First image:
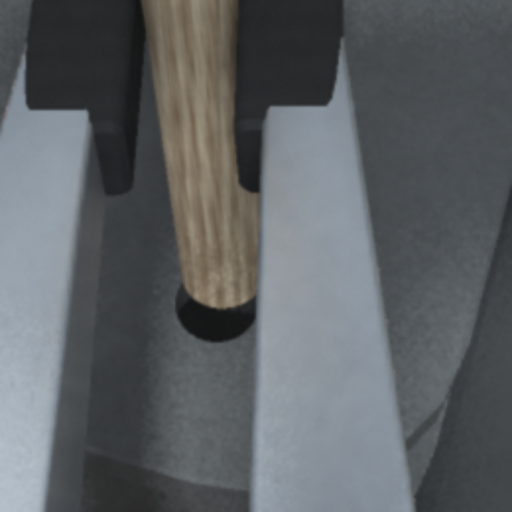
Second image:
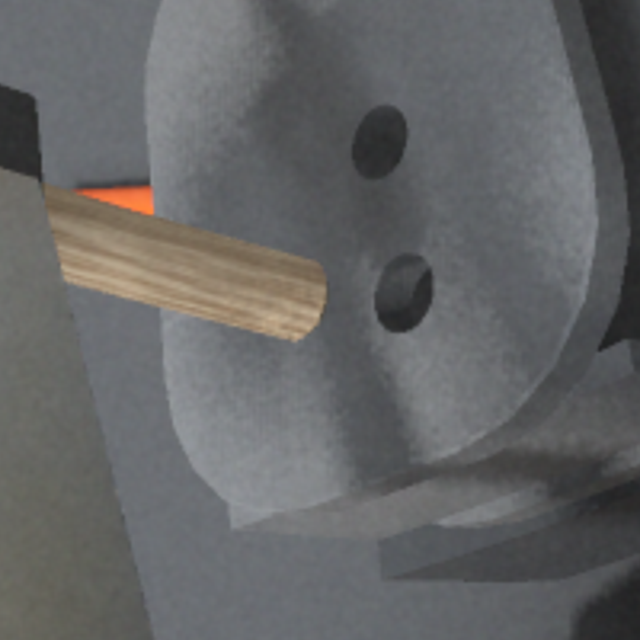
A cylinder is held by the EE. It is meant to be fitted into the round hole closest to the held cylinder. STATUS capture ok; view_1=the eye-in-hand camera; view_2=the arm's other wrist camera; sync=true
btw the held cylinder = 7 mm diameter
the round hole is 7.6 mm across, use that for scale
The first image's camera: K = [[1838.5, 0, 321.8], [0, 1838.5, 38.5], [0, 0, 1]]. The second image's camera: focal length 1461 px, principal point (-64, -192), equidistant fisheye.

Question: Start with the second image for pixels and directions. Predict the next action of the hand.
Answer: Swing the cylinder's rear end 2° down in the image and 10° closer to the camera, pivoting on its tip. Move the cylinder 2 mm up in the image and 3 mm farther from the camera. Then push it straight in.
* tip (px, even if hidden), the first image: (224, 277)
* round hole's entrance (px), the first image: (216, 303)
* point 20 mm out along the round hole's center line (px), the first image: (220, 201)
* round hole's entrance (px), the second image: (403, 293)
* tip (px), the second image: (310, 302)
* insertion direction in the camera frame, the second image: [0.86, 0.34, 0.38]
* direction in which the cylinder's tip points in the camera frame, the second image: [0.91, 0.35, 0.21]
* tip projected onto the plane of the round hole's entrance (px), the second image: (422, 324)
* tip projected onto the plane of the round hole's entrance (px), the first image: (221, 345)
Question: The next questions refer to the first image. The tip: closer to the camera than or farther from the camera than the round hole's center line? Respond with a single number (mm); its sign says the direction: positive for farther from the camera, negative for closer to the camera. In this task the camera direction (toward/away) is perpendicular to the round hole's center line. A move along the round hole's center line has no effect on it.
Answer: -4
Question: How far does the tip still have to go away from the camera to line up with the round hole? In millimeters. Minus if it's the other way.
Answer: 4
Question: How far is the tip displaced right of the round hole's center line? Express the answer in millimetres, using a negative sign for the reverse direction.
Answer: 1
